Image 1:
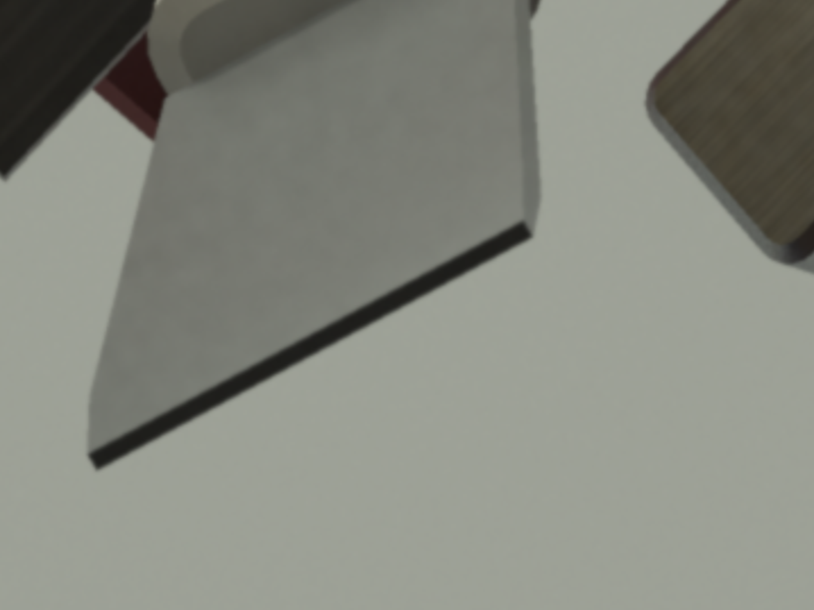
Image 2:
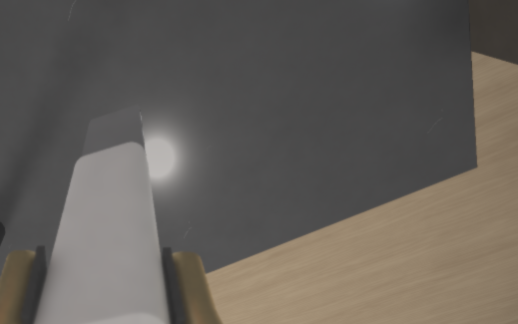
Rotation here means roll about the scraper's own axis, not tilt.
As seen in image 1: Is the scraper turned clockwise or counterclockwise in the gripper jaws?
clockwise
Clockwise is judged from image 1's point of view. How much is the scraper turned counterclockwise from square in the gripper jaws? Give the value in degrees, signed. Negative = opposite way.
-18
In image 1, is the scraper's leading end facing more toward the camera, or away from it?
toward
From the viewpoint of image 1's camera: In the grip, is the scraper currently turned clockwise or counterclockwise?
clockwise
